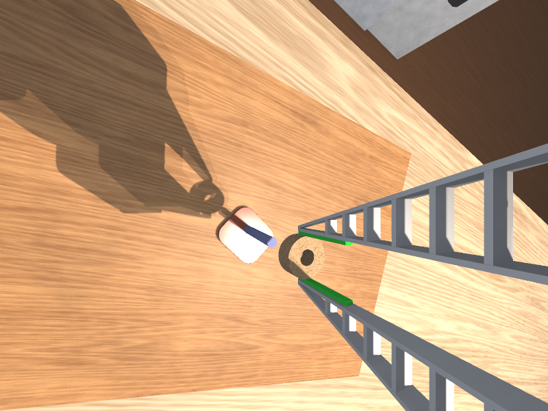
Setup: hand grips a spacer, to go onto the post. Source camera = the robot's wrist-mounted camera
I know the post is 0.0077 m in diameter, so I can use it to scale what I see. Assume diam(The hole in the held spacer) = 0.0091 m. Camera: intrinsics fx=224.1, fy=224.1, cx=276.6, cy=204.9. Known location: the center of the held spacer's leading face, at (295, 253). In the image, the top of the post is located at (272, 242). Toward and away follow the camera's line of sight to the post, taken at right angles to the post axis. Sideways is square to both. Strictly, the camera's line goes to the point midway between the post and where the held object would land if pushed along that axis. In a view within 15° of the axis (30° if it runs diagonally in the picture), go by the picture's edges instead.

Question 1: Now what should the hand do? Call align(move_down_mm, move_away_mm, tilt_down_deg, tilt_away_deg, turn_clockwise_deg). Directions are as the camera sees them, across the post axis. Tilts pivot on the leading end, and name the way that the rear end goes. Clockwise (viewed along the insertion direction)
align(1.1, -1.0, 3, 1, 0)
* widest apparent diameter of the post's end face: 11 px
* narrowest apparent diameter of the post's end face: 9 px
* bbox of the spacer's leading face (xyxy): [278, 233, 312, 273]
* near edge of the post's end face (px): (267, 240)
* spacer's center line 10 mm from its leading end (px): (304, 256)
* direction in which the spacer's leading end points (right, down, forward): [-0.43, 0.00, 0.90]
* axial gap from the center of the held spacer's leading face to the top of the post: 33.0 mm
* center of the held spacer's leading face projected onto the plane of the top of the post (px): (273, 241)
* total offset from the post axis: 1.5 mm
